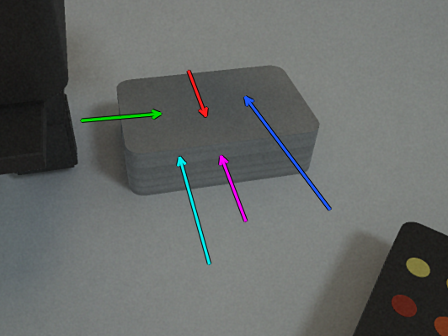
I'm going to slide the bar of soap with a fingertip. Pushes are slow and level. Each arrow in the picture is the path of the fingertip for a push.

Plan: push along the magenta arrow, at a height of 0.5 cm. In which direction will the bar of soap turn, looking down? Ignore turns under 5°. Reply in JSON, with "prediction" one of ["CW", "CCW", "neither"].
{"prediction": "neither"}
